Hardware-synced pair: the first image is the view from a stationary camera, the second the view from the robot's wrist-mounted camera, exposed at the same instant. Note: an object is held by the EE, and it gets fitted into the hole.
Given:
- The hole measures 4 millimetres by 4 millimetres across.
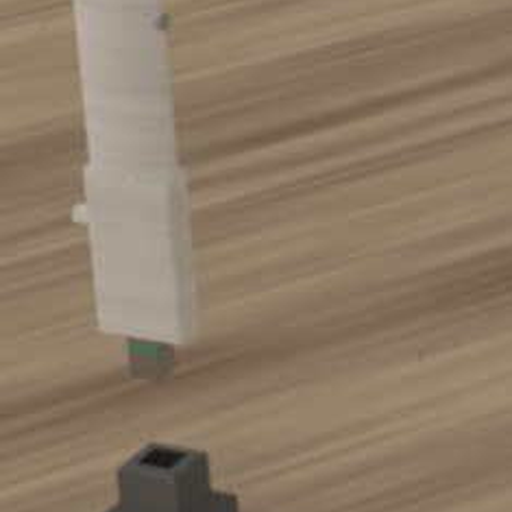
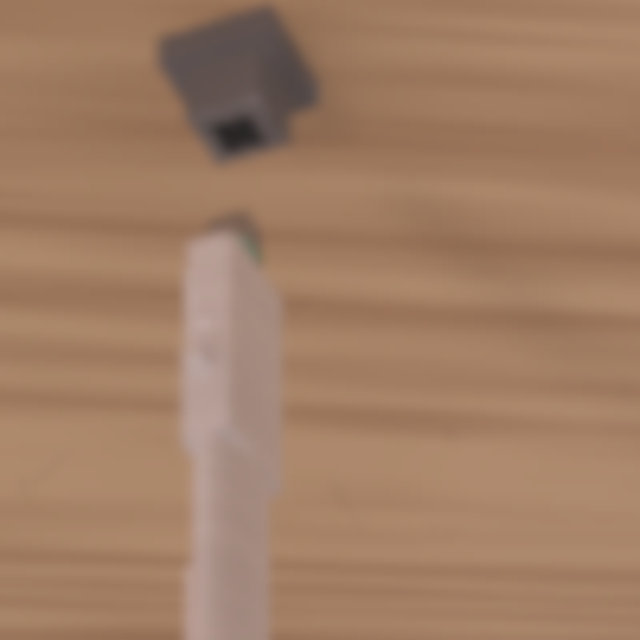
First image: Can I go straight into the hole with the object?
Yes. It's lined up and straight, so guide it straight in.
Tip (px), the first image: (153, 372)
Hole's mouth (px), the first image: (162, 458)
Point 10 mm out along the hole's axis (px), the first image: (154, 374)
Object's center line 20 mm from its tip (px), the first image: (137, 198)
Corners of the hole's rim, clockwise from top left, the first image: (135, 463), (154, 447), (188, 453), (169, 469)
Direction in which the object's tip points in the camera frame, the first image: [-0.02, 0.87, 0.48]
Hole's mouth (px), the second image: (238, 134)
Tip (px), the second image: (235, 225)
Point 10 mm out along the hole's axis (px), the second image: (237, 223)
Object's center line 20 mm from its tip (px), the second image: (232, 429)
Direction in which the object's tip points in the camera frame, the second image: [0.00, -0.74, 0.68]
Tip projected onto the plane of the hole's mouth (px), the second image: (236, 134)
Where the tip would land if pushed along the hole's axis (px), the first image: (161, 458)
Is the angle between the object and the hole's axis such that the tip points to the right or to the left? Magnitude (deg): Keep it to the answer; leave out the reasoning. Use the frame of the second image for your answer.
0°
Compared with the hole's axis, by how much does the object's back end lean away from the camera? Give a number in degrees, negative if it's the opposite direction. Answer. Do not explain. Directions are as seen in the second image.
0
